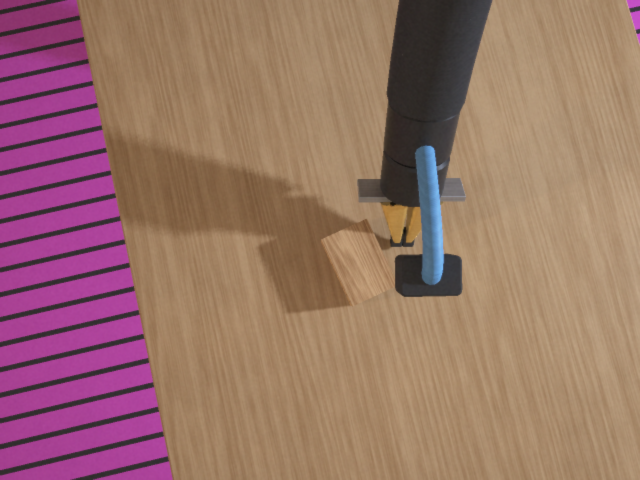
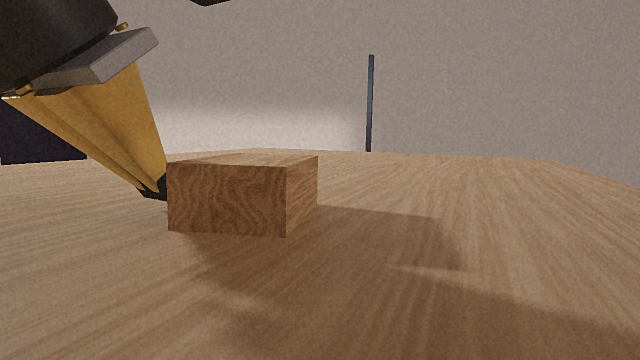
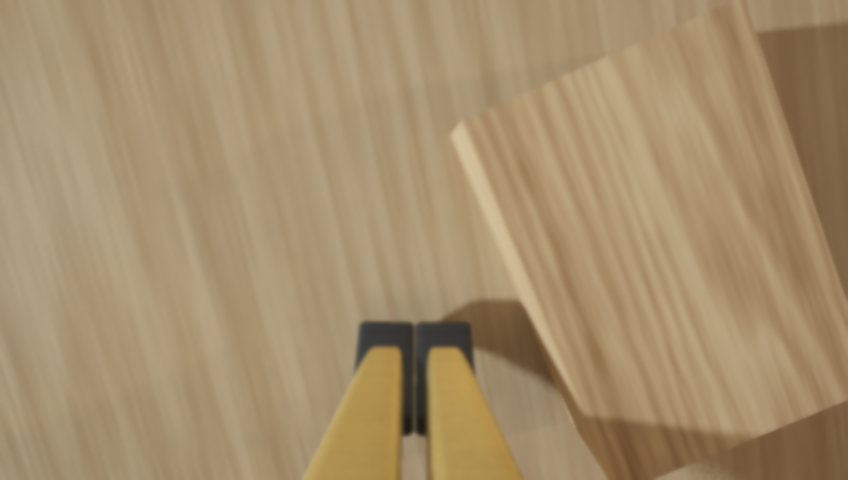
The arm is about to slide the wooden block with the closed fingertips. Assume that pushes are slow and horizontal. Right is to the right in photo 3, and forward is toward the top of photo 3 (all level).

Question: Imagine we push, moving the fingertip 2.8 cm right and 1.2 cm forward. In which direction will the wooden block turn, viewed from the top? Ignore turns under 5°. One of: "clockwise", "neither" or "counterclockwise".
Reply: neither

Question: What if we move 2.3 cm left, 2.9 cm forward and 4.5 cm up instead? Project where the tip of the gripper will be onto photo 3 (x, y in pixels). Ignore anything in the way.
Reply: (175, 181)
